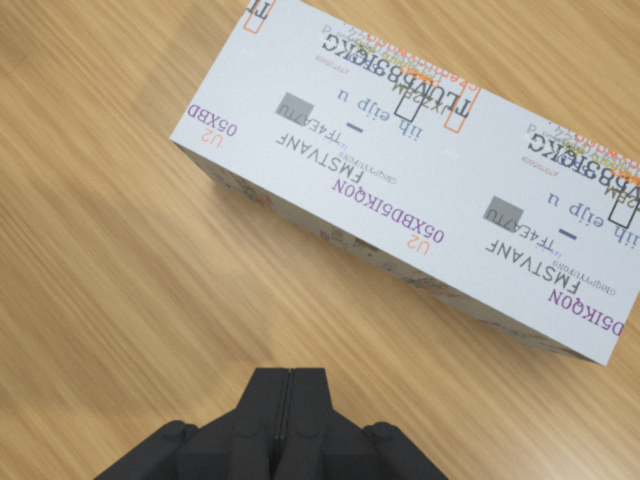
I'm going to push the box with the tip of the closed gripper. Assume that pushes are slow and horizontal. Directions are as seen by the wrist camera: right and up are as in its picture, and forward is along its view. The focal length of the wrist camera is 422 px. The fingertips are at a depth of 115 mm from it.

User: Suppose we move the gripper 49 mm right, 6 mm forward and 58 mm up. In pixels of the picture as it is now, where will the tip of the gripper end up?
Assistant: (464, 186)

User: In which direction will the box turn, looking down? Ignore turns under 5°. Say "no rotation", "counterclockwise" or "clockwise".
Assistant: counterclockwise

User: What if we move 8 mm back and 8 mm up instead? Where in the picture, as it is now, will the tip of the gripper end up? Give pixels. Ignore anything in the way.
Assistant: (288, 379)
